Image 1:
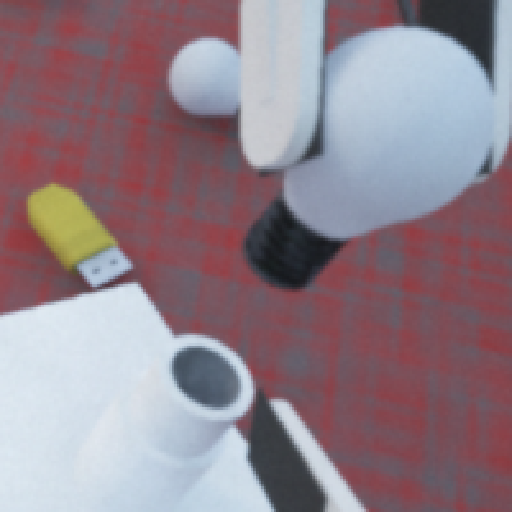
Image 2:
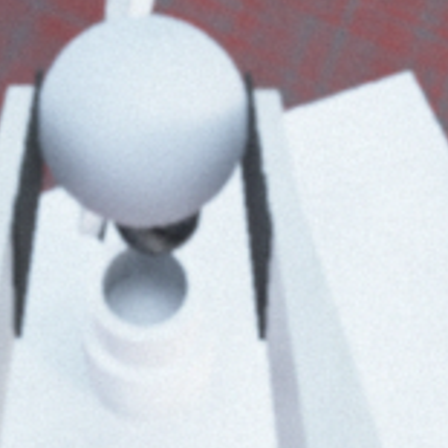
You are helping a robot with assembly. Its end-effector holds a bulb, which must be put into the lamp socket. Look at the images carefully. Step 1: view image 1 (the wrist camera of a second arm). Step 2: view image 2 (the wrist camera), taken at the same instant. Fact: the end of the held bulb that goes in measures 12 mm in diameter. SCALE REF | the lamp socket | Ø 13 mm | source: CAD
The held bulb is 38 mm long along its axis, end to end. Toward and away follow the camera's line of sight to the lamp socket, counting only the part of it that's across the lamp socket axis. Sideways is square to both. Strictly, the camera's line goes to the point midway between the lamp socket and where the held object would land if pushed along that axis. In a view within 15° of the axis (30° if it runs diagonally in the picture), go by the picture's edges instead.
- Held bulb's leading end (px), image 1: (276, 261)
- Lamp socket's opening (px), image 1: (206, 376)
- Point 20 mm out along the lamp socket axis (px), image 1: (263, 303)
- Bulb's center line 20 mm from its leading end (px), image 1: (358, 163)
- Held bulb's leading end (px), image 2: (157, 214)
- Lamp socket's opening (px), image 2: (144, 285)
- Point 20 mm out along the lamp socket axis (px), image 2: (141, 232)
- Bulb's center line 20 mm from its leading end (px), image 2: (147, 145)
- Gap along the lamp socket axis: 28 mm
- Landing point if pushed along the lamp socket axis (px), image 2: (159, 292)
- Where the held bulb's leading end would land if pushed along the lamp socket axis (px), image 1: (192, 370)
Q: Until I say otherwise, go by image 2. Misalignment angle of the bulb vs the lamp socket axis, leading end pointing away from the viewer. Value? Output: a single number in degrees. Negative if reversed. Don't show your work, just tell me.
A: -0.4
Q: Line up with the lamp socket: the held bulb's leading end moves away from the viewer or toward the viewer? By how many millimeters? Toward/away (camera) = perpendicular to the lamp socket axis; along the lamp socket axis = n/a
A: 1 mm away
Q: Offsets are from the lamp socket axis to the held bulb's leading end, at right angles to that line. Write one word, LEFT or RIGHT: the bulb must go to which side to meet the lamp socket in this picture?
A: LEFT
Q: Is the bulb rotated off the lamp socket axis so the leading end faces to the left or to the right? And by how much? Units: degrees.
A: 2.7° right
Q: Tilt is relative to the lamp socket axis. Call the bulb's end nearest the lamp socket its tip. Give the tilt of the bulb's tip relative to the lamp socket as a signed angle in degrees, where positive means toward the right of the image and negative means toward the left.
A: +2.7°
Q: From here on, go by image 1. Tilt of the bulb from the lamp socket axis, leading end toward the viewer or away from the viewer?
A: Toward
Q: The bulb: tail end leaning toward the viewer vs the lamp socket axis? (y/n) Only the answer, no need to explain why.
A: No
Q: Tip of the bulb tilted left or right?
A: Left
